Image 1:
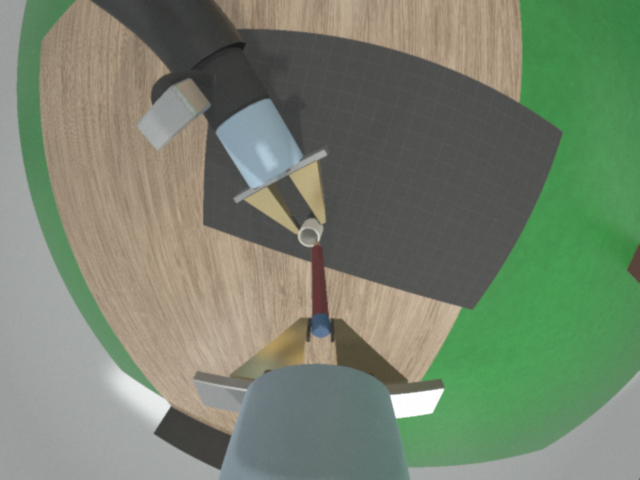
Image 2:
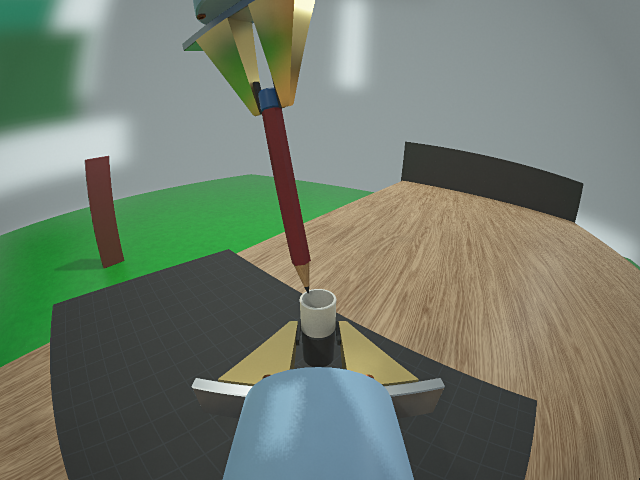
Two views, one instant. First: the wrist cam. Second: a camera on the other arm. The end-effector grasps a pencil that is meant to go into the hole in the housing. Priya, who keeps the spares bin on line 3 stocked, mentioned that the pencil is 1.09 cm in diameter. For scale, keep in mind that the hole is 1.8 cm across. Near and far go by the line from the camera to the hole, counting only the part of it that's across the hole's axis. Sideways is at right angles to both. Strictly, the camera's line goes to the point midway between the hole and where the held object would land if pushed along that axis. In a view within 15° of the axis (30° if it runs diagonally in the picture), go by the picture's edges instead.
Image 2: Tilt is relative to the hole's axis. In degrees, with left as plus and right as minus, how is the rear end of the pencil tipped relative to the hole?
+10°
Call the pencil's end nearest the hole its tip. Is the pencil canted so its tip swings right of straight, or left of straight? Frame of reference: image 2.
Right
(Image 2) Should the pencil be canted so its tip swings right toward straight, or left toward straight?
Left
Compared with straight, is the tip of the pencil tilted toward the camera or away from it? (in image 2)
The tip is tilted 6° toward the camera.
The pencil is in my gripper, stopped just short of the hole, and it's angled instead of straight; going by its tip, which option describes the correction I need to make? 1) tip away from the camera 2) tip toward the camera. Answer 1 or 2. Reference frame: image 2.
1
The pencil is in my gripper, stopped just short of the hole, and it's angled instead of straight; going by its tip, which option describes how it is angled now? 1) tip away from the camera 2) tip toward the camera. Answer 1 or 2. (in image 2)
2
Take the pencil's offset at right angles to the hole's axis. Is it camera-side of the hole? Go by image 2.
No.
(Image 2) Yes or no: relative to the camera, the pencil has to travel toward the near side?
Yes
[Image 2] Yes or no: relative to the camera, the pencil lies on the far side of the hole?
Yes
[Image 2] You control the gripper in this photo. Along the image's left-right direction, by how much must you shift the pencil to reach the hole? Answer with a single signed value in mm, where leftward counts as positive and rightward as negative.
-5.5 mm
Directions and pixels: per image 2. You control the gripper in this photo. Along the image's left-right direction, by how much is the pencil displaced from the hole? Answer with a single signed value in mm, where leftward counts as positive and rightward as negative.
+5.5 mm
